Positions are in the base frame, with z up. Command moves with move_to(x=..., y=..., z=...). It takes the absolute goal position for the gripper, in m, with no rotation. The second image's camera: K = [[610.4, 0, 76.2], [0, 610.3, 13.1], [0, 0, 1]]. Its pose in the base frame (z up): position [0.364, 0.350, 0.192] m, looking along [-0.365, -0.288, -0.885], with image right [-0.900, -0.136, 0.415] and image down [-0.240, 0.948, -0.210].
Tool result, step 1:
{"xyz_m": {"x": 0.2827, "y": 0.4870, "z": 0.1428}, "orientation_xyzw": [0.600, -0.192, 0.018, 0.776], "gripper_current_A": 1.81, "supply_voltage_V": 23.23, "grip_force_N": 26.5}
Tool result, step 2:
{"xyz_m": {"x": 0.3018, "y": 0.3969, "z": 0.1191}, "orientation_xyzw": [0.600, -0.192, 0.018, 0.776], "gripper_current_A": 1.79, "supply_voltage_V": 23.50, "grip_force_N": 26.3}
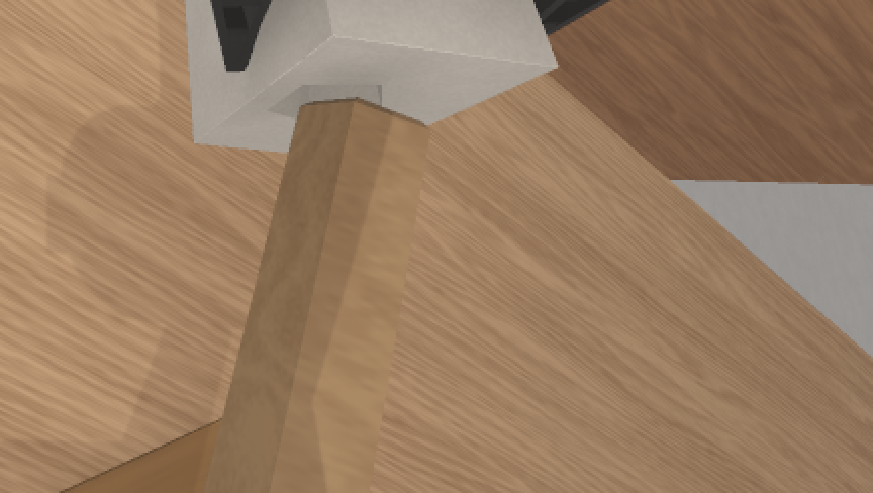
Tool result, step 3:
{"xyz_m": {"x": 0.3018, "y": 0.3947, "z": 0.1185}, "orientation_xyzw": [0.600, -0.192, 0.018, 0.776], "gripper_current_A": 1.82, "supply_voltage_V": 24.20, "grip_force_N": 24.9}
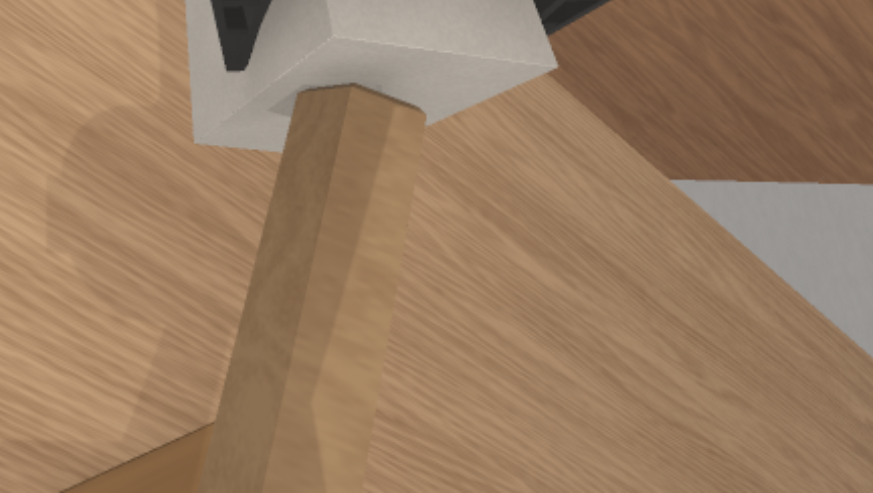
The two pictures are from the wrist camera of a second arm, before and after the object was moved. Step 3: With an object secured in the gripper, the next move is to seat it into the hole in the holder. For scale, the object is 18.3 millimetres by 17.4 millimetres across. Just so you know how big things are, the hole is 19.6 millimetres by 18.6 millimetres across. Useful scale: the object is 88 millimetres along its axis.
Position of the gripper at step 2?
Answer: {"x": 0.3018, "y": 0.3969, "z": 0.1191}
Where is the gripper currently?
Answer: {"x": 0.3018, "y": 0.3947, "z": 0.1185}
